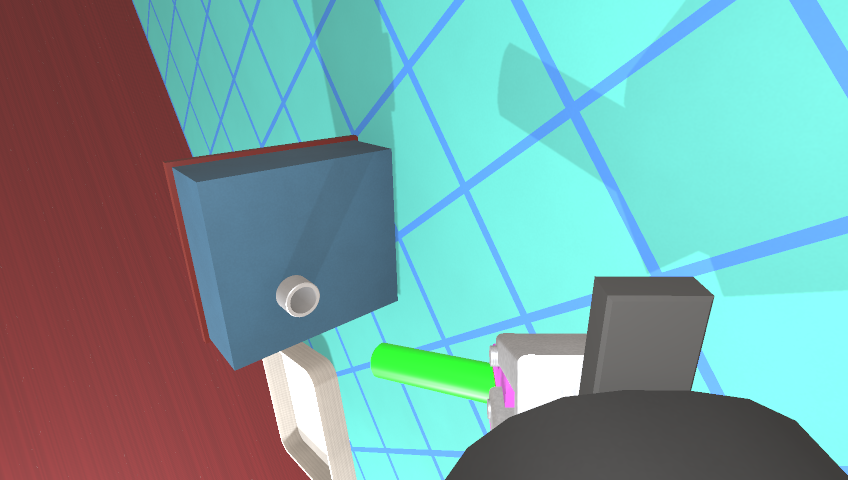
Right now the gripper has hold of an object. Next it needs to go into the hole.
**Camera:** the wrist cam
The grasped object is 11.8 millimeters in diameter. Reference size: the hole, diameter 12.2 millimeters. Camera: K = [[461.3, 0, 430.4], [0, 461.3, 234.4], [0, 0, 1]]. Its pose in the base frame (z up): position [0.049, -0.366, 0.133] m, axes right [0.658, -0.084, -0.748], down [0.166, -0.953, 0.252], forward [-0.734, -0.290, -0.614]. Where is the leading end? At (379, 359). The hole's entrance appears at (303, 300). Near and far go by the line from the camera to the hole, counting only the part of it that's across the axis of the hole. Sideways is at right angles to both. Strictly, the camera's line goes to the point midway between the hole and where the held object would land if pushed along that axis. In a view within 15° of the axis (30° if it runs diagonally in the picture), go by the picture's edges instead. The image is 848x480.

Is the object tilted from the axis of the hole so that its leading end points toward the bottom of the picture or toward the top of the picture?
down
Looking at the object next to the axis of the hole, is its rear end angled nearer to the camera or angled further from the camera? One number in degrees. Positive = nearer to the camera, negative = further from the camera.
-6
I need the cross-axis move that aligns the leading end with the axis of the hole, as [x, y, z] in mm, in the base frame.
[0.0, 0.0, 0.1]
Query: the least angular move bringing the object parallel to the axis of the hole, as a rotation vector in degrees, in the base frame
[-2, -20, -8]
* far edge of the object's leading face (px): (385, 365)
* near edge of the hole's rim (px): (294, 293)
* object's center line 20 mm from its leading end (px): (429, 370)
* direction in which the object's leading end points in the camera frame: [-0.87, -0.04, 0.49]
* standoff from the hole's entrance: 55.0 mm
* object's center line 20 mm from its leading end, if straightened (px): (416, 388)
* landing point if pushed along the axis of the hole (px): (303, 300)
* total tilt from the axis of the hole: 21°
